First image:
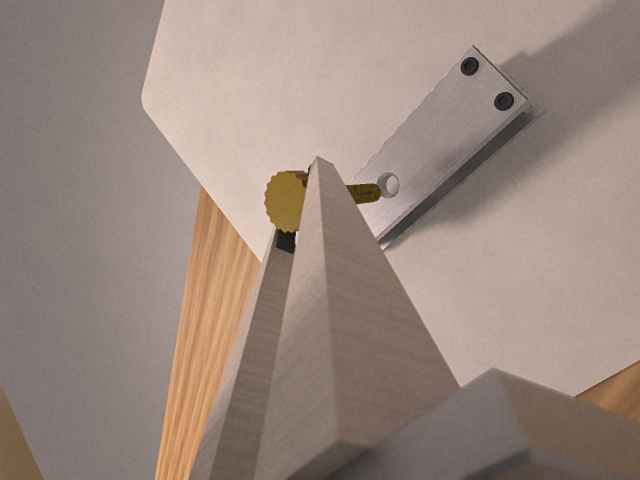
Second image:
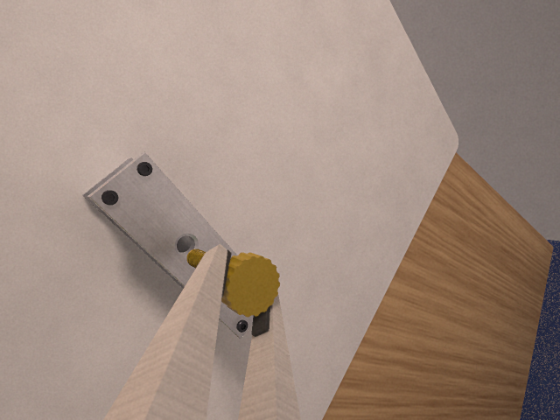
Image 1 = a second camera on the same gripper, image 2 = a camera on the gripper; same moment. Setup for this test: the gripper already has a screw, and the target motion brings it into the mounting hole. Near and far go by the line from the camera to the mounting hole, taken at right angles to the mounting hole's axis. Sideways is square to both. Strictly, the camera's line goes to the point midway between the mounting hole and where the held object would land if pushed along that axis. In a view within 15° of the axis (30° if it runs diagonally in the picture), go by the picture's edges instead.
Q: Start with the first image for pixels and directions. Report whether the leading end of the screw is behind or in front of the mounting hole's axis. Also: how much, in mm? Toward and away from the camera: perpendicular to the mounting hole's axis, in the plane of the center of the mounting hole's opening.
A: 2.5 mm in front
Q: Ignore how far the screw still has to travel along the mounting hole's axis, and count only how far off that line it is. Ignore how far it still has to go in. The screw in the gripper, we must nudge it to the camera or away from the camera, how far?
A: Away from the camera, 2.5 mm.
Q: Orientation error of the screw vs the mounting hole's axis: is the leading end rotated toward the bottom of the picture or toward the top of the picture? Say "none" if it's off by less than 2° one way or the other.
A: none
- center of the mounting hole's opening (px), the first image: [387, 185]
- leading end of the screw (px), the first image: [373, 192]
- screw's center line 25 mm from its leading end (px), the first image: [337, 196]
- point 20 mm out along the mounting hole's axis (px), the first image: [364, 187]
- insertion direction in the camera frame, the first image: [0.63, -0.15, 0.76]
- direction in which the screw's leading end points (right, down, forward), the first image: [0.63, -0.15, 0.76]
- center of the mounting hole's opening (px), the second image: [186, 245]
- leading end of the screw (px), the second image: [194, 257]
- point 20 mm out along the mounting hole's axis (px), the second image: [202, 251]
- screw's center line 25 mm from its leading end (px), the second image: [218, 268]
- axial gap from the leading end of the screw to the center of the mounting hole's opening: 17.2 mm
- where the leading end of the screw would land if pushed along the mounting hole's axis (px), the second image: [182, 251]
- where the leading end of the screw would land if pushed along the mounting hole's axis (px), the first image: [393, 190]
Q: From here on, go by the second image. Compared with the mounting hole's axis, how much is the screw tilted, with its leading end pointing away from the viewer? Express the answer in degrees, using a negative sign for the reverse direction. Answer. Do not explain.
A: 0
